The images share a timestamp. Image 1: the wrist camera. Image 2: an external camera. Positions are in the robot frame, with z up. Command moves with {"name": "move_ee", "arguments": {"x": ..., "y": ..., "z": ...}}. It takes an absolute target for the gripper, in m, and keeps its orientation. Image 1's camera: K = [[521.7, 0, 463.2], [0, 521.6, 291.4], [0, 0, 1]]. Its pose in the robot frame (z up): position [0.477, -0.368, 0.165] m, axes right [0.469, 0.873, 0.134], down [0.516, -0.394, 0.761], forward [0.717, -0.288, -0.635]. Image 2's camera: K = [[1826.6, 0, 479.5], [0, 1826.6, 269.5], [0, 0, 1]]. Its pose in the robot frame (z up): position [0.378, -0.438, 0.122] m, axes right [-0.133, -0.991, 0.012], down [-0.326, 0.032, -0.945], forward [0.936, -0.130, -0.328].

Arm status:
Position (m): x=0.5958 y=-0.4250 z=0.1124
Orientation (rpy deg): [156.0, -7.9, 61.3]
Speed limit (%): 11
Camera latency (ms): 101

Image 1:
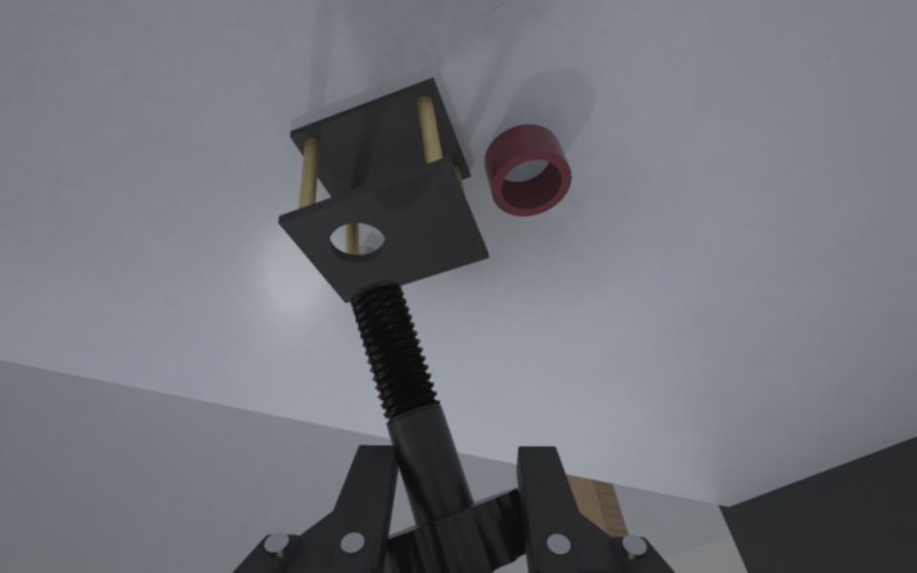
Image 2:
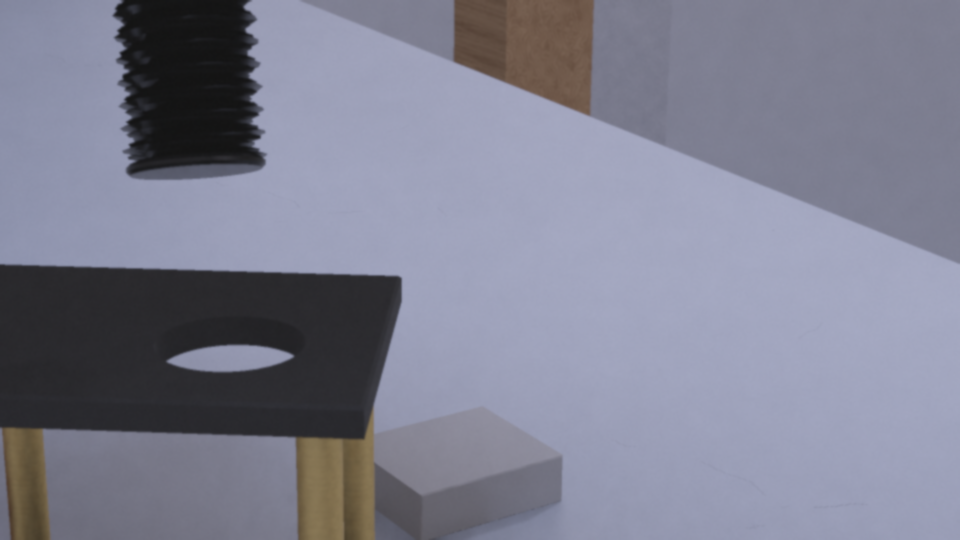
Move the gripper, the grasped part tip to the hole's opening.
{"name": "move_ee", "arguments": {"x": 0.5915, "y": -0.4280, "z": 0.0938}}
